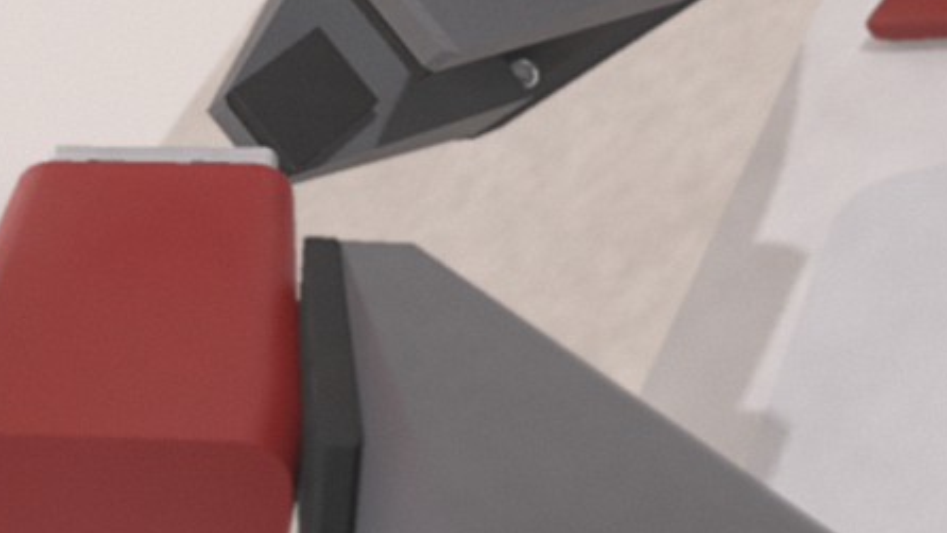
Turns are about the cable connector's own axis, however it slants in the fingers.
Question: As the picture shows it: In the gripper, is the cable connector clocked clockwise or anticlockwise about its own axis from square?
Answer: Anticlockwise
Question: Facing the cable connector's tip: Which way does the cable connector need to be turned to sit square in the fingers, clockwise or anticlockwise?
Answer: Anticlockwise
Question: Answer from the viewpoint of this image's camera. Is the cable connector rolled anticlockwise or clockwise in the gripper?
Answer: Anticlockwise
